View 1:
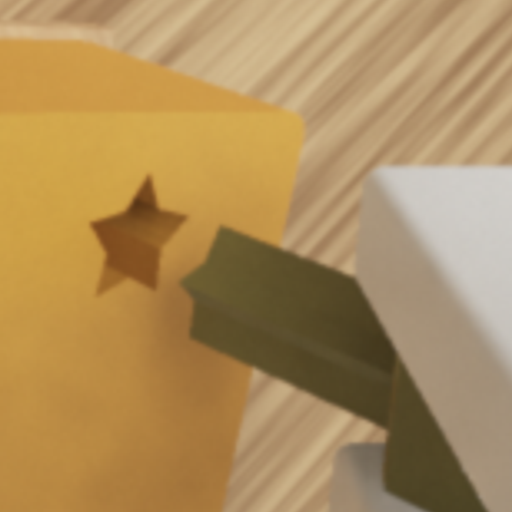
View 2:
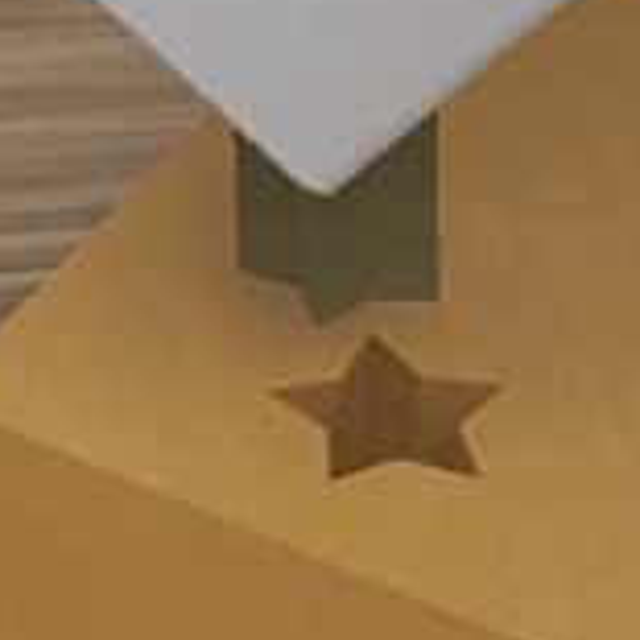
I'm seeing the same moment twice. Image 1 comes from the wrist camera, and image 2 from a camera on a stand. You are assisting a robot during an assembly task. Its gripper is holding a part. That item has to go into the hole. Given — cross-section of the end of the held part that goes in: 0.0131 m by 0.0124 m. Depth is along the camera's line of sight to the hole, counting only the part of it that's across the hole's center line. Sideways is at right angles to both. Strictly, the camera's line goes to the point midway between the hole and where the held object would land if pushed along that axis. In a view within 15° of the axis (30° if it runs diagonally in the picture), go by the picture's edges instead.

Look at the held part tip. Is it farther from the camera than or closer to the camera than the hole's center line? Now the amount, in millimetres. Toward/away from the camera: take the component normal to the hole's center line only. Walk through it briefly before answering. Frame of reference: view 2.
View 2: tip at x=347, y=266, hole at x=389, y=413
View 1: tip at x=215, y=281, hole at x=136, y=240
Let g be the gap along the axis, d the offset away from view 2's camera, and s the offset to the right in view 2
s ≈ -3.6 mm
In view 2 it looks 8.8 mm out along the axis: 0.78 g + 0.63 d = 8.8
In view 1 it looks 0.2 mm across the axis (down is positive): 0.7 d + 0.72 s = 0.2
Solving: g = 8.1 mm, d = 4.0 mm
So: farther, 4.0 mm
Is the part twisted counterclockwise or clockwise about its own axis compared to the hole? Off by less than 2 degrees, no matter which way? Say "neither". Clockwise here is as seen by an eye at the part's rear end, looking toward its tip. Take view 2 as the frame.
counterclockwise
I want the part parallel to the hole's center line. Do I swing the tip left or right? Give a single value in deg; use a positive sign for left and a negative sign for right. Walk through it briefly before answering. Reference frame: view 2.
Tip at x=347, y=266
10 mm back along its center line: x=345, y=135
If it were straight, that would be at x=361, y=140
The difference has a component of 16.2 px left
At about 16.18 px/mm, that's 16.2 / 16.18 = 1.0 mm
Its rear end leans asin(1.0 / 10) = 6° that way, so its tip points right
So: 6
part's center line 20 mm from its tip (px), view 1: x=374, y=348
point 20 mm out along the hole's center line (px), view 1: x=270, y=305
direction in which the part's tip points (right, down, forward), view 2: [0.06, 0.84, 0.54]
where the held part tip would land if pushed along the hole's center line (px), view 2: x=337, y=367
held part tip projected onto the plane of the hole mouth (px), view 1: x=164, y=256
